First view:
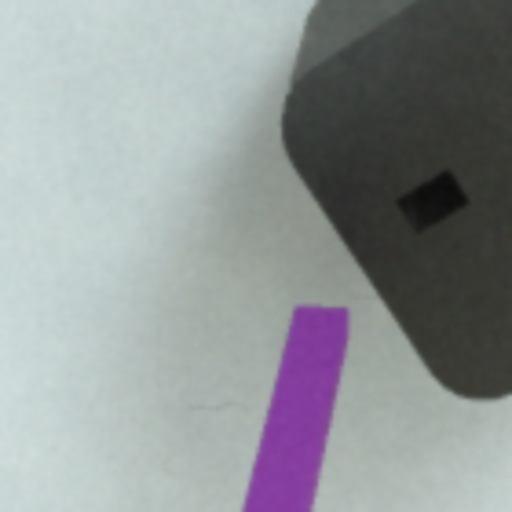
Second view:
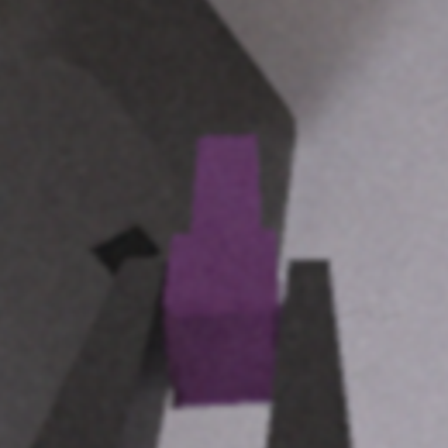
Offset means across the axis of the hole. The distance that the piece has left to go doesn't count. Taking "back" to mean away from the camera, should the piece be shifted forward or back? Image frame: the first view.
forward

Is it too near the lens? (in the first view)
No

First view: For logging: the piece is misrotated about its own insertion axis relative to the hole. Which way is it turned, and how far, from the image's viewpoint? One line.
clockwise 32 degrees

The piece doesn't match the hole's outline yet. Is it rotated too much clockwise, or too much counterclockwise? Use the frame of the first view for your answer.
It's rotated too much clockwise.

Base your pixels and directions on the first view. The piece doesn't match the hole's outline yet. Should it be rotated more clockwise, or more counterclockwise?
It should be rotated more counterclockwise.

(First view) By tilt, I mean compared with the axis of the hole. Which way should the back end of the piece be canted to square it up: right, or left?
It should be canted right.

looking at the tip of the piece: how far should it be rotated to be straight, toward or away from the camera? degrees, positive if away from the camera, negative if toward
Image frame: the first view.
+15°

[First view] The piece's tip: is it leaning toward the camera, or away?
toward

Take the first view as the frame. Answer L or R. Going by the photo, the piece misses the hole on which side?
L

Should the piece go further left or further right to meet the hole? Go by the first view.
right

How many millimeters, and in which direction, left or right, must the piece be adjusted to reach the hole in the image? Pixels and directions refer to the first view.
15.2 mm, right
